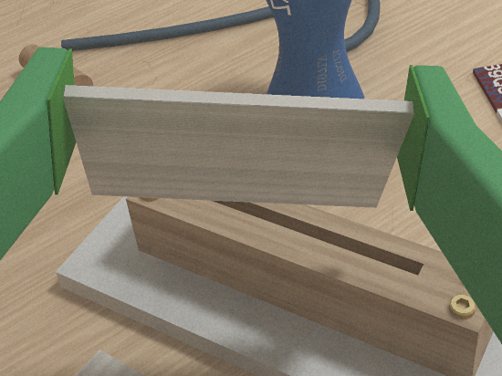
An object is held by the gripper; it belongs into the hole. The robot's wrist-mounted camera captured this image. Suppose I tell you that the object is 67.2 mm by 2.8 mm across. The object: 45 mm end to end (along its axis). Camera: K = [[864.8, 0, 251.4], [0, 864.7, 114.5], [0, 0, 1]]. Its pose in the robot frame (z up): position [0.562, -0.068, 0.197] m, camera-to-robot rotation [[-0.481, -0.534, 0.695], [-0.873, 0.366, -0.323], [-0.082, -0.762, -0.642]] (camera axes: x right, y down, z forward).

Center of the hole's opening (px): [297, 225]
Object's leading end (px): [234, 196]
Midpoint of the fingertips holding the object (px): [239, 102]
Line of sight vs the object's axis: 24°
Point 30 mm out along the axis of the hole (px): [291, 140]
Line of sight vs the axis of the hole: 43°
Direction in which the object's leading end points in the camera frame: [-0.04, 0.49, 0.87]
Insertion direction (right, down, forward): [0.08, 0.76, 0.64]
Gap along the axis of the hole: 23 mm
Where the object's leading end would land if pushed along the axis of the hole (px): [243, 259]
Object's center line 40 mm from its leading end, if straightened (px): [216, 61]
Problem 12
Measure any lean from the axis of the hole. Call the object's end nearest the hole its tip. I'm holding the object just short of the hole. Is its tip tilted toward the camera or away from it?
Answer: Away from the camera.
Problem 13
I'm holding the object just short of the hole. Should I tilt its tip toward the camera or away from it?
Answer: Toward the camera.
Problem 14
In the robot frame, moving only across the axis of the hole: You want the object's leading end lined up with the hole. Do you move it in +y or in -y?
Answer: -y
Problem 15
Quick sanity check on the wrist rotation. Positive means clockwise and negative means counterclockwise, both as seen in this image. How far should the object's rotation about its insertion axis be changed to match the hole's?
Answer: 27°
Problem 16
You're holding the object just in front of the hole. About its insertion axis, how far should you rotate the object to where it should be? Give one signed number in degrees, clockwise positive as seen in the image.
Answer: +27°
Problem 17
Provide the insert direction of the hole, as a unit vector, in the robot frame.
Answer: [0.00, 0.00, -1.00]
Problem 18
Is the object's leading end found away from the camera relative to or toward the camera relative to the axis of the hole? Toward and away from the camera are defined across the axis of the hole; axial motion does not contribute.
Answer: Toward
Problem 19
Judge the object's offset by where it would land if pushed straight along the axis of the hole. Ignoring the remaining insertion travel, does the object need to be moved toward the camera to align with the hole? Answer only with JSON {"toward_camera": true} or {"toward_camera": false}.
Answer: {"toward_camera": false}
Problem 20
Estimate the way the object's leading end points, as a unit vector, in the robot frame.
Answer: [0.36, -0.07, -0.93]
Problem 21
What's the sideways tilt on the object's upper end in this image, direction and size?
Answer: Right, 5°
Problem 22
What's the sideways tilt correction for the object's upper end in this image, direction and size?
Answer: Left, 5°
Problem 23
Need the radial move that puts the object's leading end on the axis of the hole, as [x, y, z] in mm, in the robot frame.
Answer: [2.6, -17.6, 0.0]
